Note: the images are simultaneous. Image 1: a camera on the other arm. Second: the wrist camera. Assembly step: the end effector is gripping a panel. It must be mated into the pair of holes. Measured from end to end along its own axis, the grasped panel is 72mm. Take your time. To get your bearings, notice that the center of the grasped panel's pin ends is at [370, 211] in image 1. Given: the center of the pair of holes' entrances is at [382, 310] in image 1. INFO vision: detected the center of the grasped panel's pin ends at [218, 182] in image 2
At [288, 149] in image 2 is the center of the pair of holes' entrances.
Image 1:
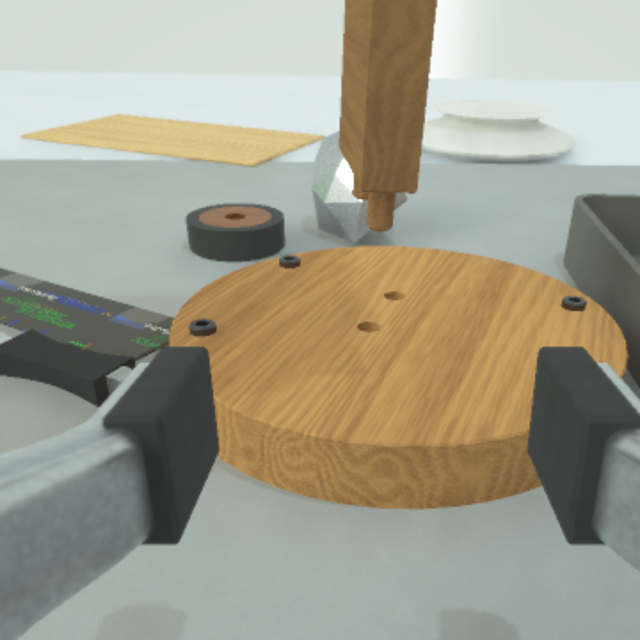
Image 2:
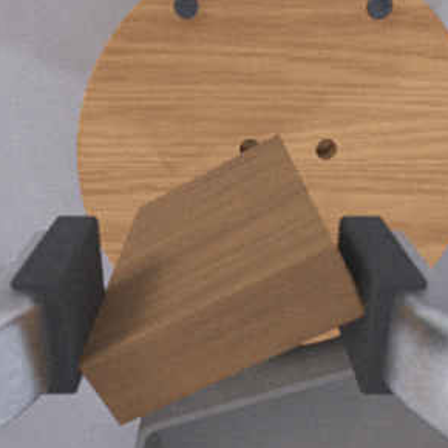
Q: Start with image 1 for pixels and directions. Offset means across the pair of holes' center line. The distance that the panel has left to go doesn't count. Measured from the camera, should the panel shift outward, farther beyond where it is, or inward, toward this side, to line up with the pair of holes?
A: Outward

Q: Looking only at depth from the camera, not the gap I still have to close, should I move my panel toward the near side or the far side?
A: Toward the far side.

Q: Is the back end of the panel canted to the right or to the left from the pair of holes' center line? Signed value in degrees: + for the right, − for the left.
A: +3

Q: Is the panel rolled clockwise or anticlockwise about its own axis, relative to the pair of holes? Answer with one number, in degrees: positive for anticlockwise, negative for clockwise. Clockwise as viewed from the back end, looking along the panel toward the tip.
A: +28

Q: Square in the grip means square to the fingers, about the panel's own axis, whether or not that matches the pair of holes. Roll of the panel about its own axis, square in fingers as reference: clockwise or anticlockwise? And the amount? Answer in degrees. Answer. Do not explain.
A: 28 deg anticlockwise
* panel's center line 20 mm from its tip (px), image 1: [378, 102]
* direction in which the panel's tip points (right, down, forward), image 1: [-0.07, 0.82, 0.56]
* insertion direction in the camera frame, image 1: [-0.02, 0.83, 0.55]
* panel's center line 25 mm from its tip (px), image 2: [218, 216]
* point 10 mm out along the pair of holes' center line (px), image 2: [292, 155]
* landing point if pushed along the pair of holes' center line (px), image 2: [218, 160]
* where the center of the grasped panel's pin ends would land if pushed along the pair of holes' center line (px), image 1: [368, 343]

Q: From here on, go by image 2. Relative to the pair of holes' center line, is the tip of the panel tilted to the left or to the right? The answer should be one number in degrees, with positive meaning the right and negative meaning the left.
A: 0

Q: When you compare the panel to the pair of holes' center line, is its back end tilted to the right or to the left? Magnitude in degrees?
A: 0 deg
